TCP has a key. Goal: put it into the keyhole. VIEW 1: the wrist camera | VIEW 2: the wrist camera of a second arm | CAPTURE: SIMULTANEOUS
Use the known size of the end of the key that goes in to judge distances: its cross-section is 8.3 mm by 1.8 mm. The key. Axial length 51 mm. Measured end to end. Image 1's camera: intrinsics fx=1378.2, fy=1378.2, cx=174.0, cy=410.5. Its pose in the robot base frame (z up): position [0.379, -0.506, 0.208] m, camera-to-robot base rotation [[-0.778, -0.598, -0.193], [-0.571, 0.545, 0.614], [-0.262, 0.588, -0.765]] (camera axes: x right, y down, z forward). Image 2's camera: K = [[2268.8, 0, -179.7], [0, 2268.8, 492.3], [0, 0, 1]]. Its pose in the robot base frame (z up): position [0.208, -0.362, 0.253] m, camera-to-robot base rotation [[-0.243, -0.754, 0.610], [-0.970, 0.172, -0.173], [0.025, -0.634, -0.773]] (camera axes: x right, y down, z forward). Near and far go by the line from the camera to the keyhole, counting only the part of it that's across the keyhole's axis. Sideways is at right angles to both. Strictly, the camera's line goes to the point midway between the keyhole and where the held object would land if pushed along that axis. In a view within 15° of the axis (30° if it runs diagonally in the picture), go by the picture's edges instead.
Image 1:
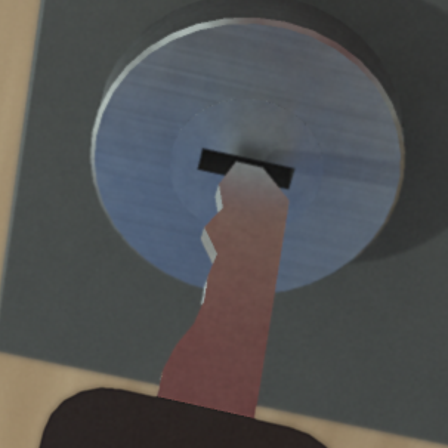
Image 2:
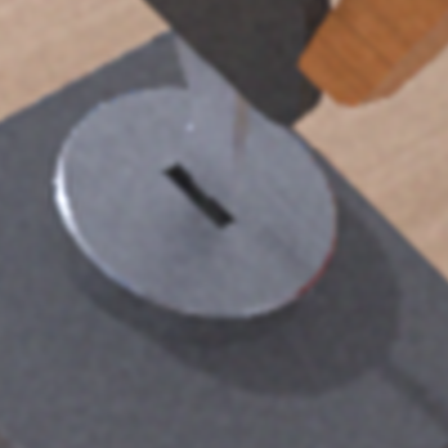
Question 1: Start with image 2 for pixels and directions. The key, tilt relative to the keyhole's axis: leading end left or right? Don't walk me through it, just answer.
right
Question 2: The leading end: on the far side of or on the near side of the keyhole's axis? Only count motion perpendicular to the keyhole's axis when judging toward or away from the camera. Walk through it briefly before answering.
Image 2: leading end at (208, 183), keyhole at (198, 196)
Image 1: leading end at (247, 171), keyhole at (246, 168)
Let g be the gap along the axis, d the offset away from image 2's camera, and s the offset to the right in image 2
s ≈ 0.4 mm
In image 2 it looks 1.6 mm out along the axis: 0.67 g + 0.74 d = 1.6
In image 1 it looks 0.2 mm out along the axis: 0.5 g - 0.82 d - 0.29 s = 0.2
Solving: g = 1.7 mm, d = 0.6 mm
Answer: far side
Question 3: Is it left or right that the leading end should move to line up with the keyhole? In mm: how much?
left, 0.4 mm
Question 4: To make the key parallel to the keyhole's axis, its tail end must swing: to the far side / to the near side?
far side
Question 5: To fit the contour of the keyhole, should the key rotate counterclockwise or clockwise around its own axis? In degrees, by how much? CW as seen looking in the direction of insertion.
0°
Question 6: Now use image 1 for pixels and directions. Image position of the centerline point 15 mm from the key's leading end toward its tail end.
(223, 303)
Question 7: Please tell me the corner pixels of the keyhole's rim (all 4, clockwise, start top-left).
(202, 147), (295, 167), (288, 189), (197, 169)
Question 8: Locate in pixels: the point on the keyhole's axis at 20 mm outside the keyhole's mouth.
(235, 291)
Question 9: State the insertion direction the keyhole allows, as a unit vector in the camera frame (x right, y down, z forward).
[0.08, -0.64, 0.77]
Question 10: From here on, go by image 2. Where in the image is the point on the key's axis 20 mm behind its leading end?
(211, 83)
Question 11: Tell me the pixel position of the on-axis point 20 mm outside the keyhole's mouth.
(258, 64)
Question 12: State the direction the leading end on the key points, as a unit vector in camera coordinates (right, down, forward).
[0.15, 0.33, 0.93]
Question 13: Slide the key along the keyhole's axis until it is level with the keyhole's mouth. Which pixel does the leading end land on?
(204, 193)
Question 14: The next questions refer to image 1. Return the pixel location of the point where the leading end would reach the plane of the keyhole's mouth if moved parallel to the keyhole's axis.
(248, 162)
